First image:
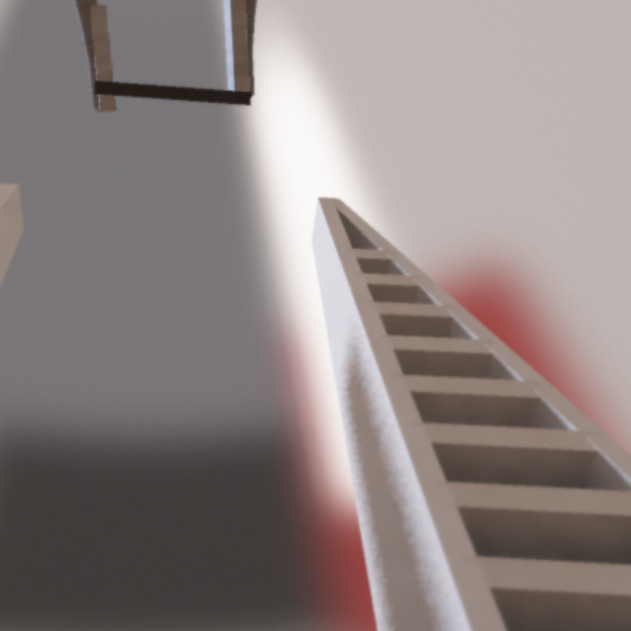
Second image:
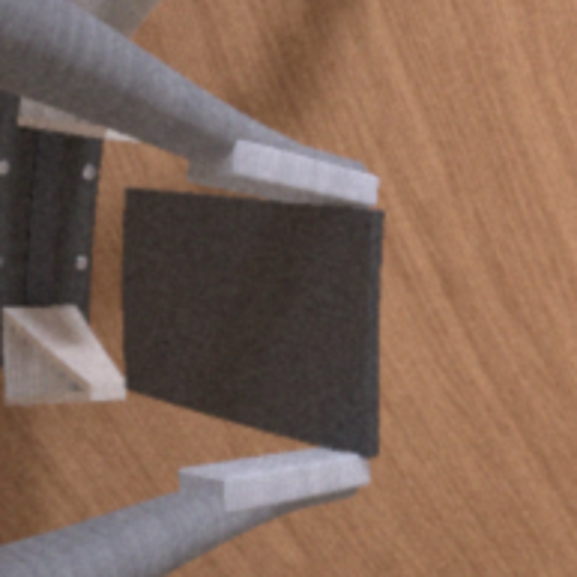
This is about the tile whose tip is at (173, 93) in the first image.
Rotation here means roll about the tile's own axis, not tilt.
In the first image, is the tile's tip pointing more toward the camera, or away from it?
Toward

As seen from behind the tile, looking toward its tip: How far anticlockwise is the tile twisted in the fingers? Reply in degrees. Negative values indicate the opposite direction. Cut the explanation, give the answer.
8.4

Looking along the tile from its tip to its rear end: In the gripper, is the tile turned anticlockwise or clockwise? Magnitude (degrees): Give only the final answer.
8.4° clockwise

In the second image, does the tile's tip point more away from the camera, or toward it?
Away

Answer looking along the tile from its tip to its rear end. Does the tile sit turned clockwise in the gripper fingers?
Yes
